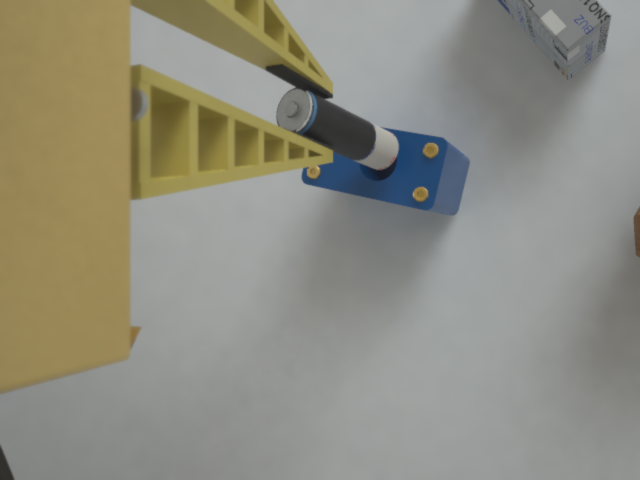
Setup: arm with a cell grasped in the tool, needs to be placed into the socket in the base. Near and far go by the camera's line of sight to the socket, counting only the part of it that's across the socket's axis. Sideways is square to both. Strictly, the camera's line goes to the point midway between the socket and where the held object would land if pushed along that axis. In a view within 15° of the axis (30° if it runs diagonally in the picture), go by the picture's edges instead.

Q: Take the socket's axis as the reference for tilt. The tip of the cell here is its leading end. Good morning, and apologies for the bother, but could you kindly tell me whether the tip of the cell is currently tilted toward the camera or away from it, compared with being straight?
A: Toward

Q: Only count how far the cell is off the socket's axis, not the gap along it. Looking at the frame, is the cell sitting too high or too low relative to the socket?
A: Too high

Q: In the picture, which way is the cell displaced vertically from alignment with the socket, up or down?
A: Up

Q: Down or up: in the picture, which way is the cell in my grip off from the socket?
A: up

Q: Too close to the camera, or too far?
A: Too close.

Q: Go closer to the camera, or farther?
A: Farther.

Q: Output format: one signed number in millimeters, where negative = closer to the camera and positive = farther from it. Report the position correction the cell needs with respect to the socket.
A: 2.9
